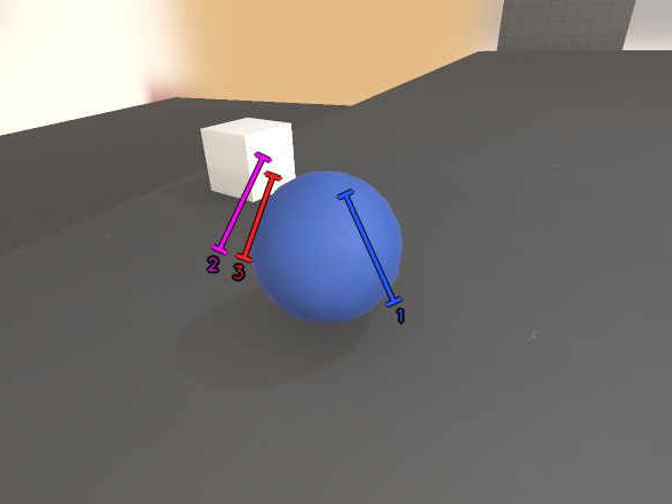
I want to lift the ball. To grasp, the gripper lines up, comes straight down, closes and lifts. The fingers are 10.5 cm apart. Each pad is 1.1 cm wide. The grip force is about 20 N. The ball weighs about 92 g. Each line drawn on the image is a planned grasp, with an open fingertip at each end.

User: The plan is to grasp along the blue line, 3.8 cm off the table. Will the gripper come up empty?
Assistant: No
